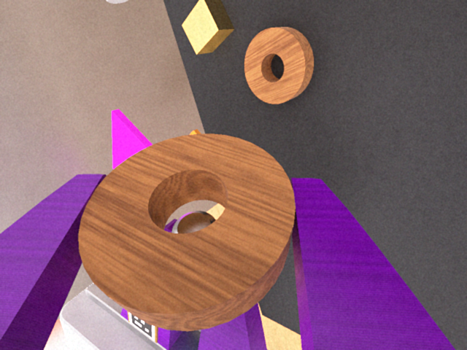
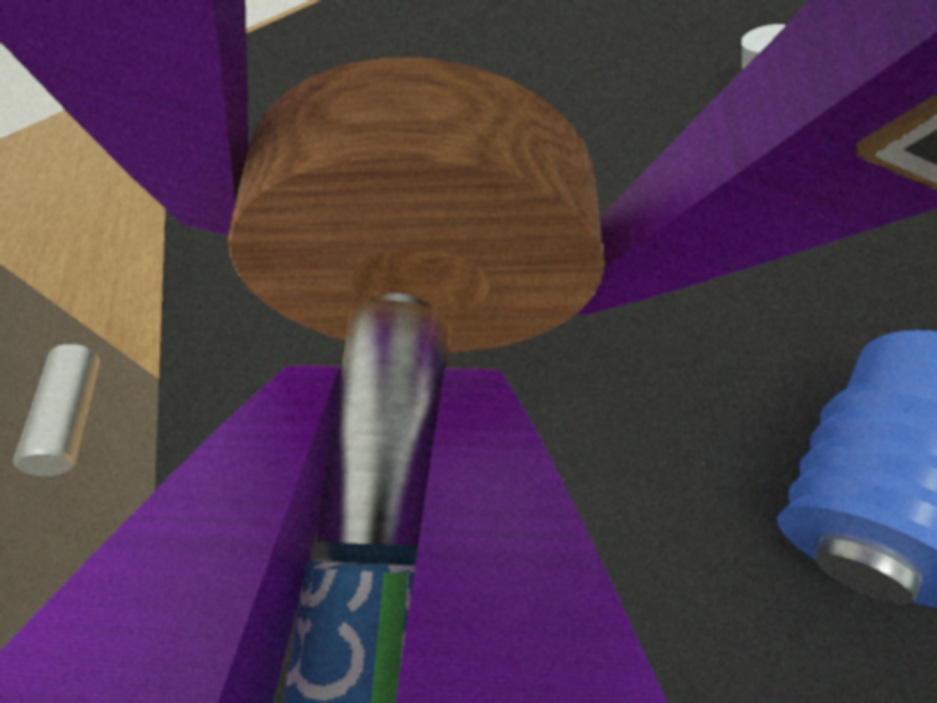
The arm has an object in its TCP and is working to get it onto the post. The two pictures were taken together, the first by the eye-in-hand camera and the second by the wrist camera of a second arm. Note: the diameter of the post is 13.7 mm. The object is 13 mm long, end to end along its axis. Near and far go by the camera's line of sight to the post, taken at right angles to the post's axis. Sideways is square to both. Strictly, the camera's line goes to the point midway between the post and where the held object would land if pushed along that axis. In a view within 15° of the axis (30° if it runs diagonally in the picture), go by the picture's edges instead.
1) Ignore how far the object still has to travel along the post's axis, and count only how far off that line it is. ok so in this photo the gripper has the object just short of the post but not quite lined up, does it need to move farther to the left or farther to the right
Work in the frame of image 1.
farther to the left

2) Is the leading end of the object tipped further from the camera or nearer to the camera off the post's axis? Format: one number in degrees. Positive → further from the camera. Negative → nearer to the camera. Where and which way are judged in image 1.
-2

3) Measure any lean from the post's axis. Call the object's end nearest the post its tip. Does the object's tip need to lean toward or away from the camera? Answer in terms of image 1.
It needs to lean away from the camera.

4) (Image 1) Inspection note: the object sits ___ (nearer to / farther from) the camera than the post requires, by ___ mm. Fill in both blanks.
Nearer to, 3 mm

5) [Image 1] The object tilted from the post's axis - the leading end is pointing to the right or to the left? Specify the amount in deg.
right, 1°

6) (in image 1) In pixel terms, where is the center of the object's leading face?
[198, 227]

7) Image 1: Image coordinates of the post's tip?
[194, 226]

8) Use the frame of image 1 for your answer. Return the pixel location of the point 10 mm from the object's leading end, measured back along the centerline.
[190, 205]

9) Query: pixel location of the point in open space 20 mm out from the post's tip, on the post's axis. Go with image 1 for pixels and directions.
[179, 181]

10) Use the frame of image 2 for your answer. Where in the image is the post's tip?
[401, 310]

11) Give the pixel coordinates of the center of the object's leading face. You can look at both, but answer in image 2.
[421, 286]

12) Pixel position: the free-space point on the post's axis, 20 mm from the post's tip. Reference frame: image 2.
[413, 192]

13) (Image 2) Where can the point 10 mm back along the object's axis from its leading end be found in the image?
[424, 226]

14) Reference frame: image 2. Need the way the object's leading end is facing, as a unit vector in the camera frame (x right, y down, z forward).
[-0.01, 0.93, -0.38]

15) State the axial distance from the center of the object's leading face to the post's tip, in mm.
3 mm

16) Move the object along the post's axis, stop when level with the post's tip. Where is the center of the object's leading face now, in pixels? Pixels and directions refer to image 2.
[419, 307]

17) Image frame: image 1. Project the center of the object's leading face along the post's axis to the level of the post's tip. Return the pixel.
[199, 233]

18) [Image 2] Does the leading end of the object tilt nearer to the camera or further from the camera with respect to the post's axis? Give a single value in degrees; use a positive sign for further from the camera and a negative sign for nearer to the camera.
-1
